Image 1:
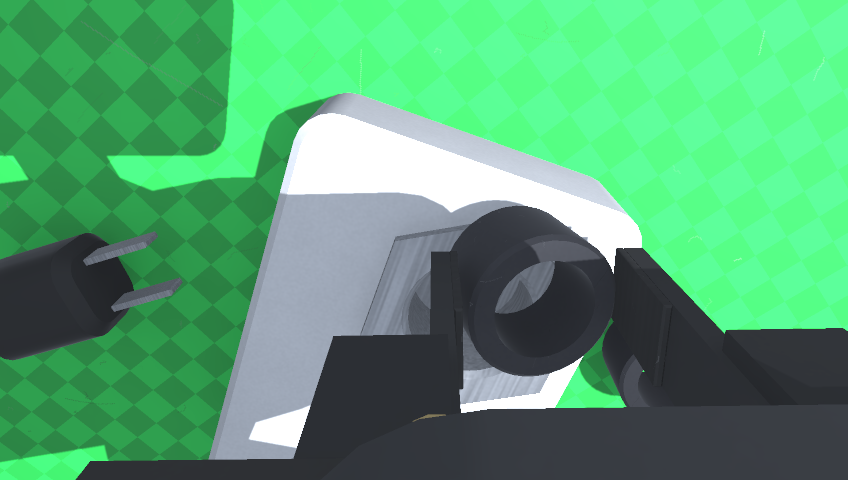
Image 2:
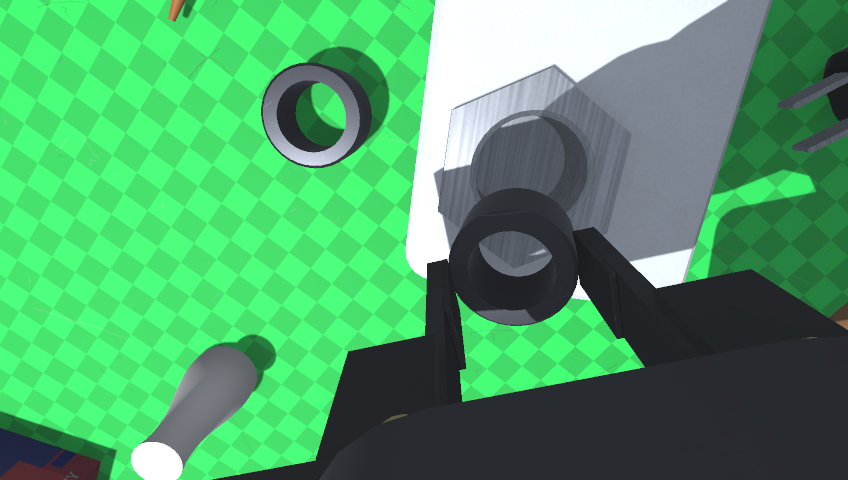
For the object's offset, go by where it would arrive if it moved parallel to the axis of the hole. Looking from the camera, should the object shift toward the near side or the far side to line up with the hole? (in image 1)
Far side

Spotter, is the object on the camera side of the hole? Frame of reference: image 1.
Yes

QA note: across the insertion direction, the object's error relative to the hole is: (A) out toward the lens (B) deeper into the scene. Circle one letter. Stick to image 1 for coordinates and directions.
A

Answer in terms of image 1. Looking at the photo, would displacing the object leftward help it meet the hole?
Yes

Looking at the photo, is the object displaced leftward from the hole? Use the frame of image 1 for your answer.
No

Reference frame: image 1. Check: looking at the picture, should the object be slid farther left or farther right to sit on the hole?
Farther left

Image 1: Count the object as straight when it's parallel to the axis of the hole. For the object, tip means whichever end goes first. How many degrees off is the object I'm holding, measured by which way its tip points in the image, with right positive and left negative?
-13.5°
